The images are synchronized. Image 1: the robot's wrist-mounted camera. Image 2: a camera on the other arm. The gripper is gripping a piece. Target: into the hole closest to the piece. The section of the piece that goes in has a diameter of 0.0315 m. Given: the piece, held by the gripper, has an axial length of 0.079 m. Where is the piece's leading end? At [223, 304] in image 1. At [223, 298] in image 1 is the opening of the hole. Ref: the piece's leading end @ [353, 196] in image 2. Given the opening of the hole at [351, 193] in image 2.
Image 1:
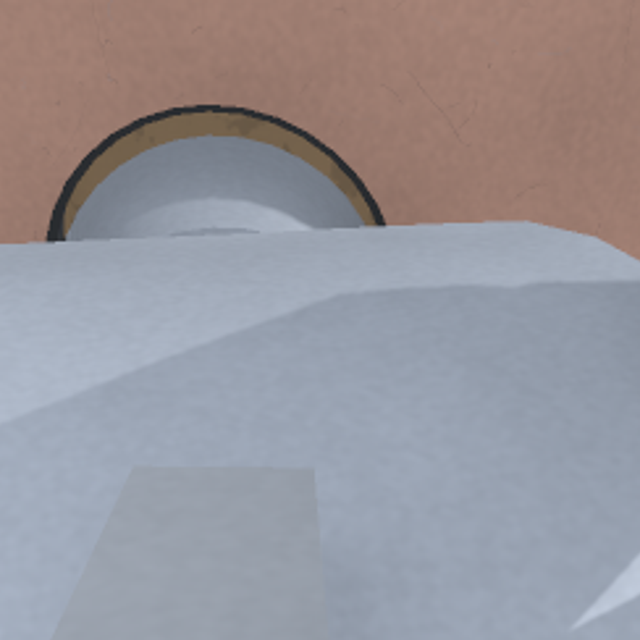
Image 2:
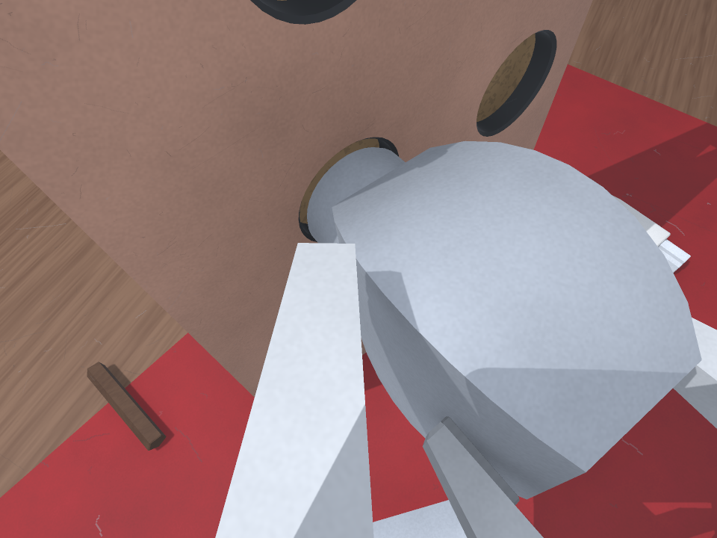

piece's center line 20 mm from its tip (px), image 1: [229, 428]
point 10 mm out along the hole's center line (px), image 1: [220, 359]
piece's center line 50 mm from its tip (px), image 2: [486, 327]
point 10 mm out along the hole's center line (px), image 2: [374, 215]
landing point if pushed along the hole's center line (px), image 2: [351, 193]
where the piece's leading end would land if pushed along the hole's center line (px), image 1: [223, 297]
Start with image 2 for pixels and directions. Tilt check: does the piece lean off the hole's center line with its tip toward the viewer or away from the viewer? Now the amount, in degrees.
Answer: away, 4°
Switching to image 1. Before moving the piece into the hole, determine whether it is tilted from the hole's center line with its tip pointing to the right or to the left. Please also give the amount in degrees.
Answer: left, 3°
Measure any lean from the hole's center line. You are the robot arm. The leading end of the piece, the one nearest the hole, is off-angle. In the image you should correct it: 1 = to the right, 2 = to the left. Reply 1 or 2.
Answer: 1
